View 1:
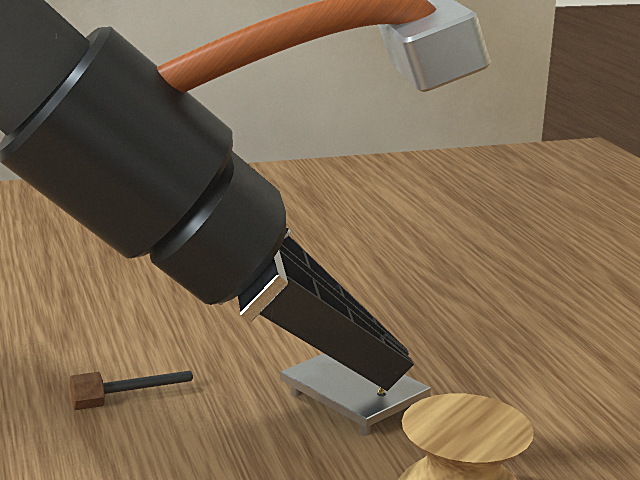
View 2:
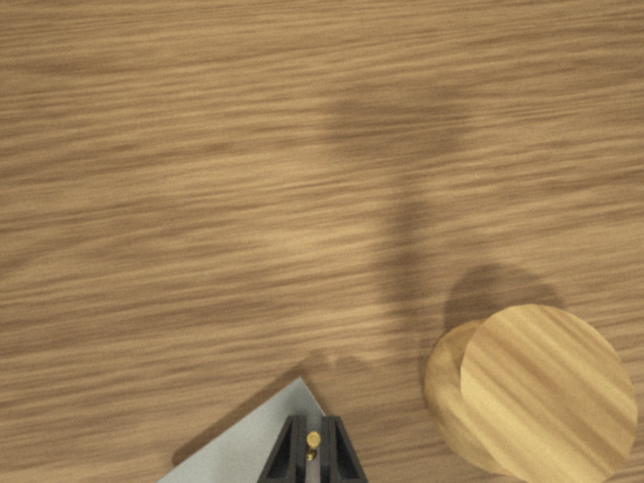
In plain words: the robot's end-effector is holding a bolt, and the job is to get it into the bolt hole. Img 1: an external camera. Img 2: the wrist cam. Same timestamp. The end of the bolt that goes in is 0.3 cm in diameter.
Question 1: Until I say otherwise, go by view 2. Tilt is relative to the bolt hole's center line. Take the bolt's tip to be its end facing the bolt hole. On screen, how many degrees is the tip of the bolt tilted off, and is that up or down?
19°, down

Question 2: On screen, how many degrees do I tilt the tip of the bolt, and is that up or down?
19°, up

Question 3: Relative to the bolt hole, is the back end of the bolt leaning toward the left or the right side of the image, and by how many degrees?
Toward the right side, 4 degrees

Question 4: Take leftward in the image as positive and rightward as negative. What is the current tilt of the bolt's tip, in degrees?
4°

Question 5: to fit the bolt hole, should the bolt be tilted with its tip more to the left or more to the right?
right
